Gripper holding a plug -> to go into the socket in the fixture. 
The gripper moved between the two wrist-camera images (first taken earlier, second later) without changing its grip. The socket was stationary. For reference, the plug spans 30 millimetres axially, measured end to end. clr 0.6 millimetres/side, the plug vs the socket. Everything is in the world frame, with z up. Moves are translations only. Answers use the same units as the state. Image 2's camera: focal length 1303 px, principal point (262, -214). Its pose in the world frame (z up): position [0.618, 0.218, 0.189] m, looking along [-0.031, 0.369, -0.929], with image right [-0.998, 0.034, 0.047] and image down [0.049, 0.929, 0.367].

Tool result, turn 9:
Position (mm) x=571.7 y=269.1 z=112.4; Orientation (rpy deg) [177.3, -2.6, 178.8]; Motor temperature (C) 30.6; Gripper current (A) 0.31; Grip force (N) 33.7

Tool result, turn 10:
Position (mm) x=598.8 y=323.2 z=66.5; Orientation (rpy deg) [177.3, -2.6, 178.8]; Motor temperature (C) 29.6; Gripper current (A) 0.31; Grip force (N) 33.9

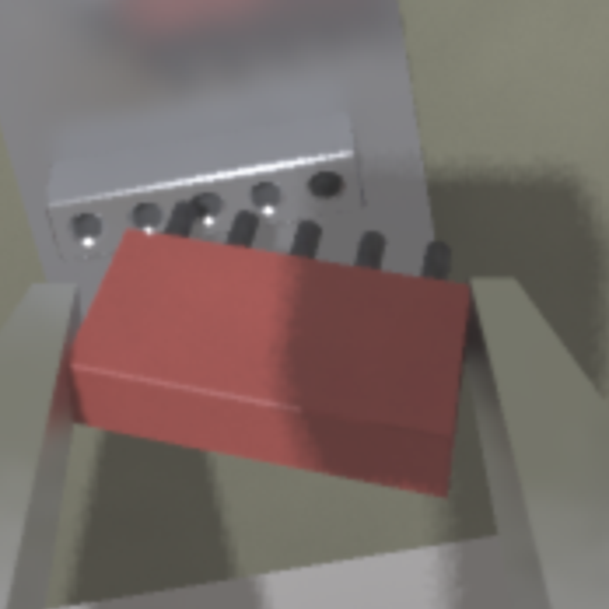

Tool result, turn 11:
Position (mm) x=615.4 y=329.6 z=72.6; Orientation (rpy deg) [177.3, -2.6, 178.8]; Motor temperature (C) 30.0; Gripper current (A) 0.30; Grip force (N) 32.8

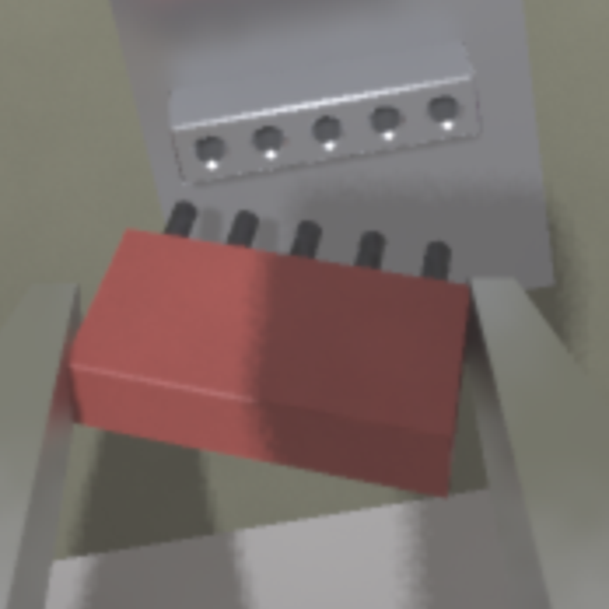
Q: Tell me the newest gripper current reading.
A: 0.30 A
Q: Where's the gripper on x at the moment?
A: 615.4 mm
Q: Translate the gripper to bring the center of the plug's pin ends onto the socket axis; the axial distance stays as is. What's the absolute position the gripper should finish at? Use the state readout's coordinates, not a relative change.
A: x=611.7 y=326.8 z=72.6
